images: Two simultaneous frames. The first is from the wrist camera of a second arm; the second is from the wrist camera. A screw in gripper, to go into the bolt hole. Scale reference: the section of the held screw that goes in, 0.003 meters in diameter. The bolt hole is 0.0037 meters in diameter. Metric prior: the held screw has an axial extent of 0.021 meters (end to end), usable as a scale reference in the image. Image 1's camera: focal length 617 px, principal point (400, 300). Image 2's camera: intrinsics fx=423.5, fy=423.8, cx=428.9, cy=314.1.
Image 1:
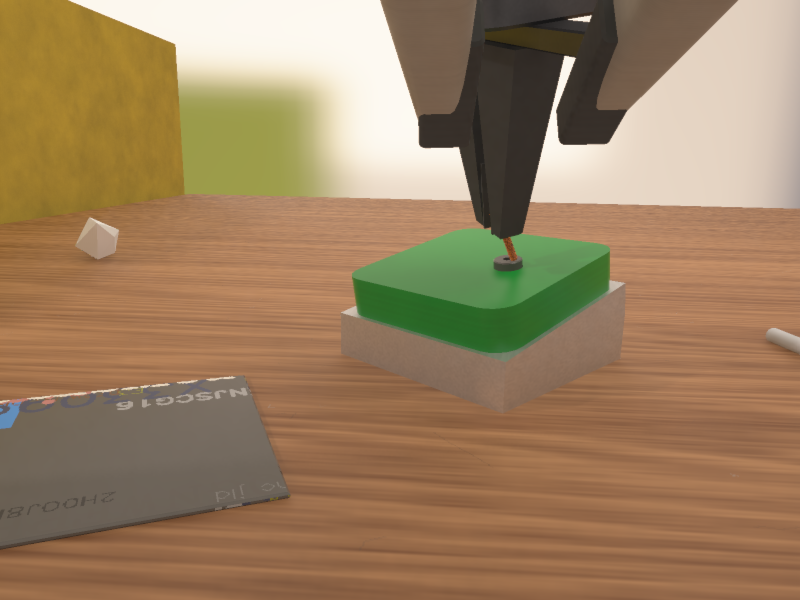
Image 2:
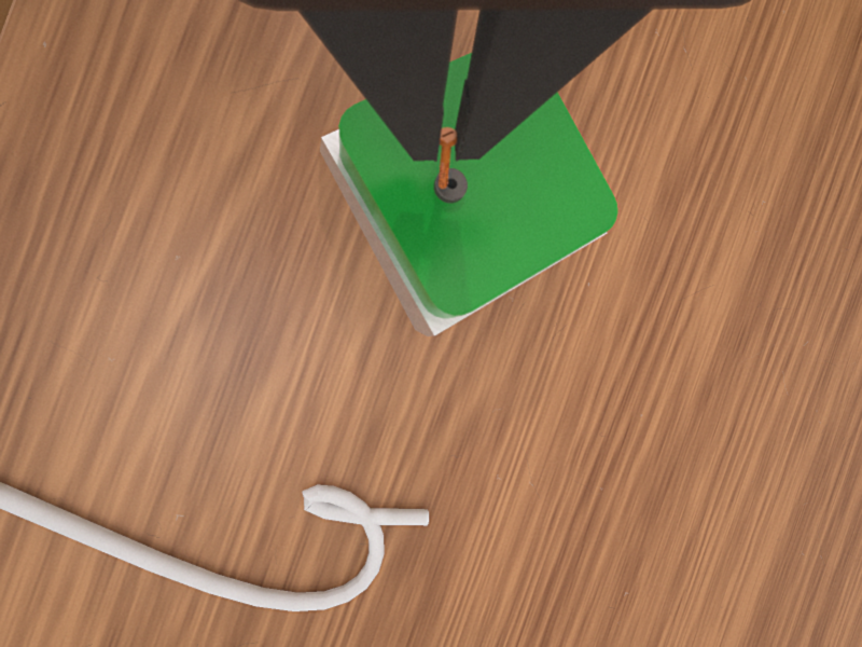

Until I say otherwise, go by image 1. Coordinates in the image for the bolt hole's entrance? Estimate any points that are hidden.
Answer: (507, 258)
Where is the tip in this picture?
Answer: (513, 258)
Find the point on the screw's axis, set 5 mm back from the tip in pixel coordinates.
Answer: (510, 248)
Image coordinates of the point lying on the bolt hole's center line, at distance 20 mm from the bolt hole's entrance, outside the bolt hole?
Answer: (505, 207)
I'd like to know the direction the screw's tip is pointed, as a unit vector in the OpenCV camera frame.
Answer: [0.38, 0.76, 0.53]
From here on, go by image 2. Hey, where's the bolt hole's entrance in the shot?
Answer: (451, 183)
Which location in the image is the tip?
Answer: (442, 185)
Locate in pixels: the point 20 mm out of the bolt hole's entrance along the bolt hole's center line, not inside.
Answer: (469, 157)
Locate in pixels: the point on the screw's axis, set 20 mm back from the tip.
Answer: (447, 138)
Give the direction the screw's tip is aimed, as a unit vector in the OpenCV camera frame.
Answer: [-0.03, 0.39, 0.92]
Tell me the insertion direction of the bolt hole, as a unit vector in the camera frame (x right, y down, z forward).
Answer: [-0.19, 0.07, 0.98]
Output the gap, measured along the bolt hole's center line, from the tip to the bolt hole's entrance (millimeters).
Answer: 0.6 mm
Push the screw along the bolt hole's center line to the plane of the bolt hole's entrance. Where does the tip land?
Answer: (442, 186)
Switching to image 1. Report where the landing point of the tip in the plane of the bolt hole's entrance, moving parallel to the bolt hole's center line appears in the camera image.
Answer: (513, 260)
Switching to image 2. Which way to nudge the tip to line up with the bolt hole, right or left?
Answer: right
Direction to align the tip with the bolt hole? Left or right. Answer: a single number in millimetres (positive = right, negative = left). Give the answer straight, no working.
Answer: 3.3
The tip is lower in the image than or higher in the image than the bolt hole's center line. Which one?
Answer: lower
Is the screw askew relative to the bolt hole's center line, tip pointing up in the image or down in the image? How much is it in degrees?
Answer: down, 19°
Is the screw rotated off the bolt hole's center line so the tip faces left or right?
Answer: right
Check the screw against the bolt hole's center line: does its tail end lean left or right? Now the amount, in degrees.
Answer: left, 9°
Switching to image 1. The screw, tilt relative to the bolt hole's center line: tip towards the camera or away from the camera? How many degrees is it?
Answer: away, 16°
